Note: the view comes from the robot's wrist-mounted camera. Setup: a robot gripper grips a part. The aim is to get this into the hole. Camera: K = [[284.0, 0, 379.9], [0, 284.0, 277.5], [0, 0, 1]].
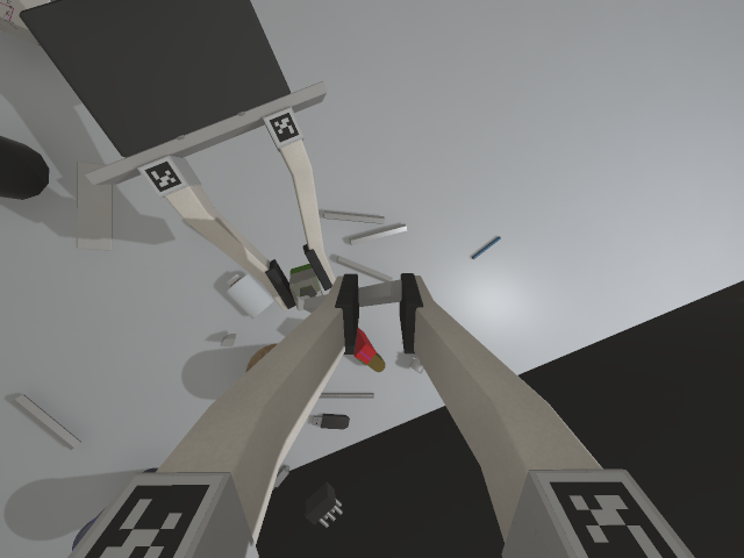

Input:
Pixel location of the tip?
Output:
(309, 304)

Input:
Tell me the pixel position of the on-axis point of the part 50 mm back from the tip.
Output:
(358, 296)

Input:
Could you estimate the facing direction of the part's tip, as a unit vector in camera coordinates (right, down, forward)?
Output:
[-0.68, 0.15, 0.72]

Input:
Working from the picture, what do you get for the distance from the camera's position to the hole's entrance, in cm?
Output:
19.9 cm

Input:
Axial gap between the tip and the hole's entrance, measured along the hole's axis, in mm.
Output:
Can't tell exactly at this size: about 8 to 29 mm. A closer look would settle it.

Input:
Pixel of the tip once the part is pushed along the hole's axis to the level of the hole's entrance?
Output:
(309, 299)

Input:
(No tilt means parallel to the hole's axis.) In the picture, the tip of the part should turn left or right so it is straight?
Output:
right

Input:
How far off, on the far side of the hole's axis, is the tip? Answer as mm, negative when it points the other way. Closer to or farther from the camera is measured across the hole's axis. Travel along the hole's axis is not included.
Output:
4.0

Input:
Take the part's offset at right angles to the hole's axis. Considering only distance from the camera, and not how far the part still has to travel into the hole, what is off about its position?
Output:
It is too far from the camera

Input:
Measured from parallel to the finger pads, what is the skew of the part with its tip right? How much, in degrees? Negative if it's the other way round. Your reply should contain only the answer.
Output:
-43

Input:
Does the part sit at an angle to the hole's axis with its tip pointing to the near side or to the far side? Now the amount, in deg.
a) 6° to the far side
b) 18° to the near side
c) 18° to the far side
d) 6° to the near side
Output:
c

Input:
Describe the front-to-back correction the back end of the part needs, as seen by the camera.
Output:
Leaning away from the camera
